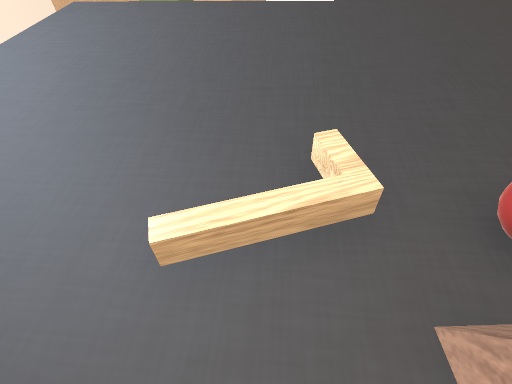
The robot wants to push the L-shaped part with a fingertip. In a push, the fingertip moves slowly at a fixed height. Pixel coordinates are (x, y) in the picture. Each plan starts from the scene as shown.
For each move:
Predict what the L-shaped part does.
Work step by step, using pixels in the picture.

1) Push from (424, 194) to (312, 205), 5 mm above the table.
Center of mass: (288, 200)
The line of the push goes through the center of mass.
That leaves almost no lever to turn it.
Answer: It slides along with almost no turn.

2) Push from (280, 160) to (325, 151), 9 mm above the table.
Center of mass: (288, 200)
Looking along the push, its line passes 49 mm left of the center of mass.
Pushing on the left turns it clockwise.
Answer: It slides, and turns clockwise by about 10° (seen from above).

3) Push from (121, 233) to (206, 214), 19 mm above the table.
Center of mass: (288, 200)
The line of the push goes through the center of mass.
That leaves almost no lever to turn it.
Answer: It slides along with almost no turn.

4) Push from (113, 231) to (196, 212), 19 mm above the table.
Center of mass: (288, 200)
Looking along the push, its line passes 4 mm left of the center of mass.
That leaves almost no lever to turn it.
Answer: It slides along with almost no turn.

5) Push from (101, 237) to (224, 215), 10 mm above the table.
Center of mass: (288, 200)
The line of the push goes through the center of mass.
That leaves almost no lever to turn it.
Answer: It slides along with almost no turn.
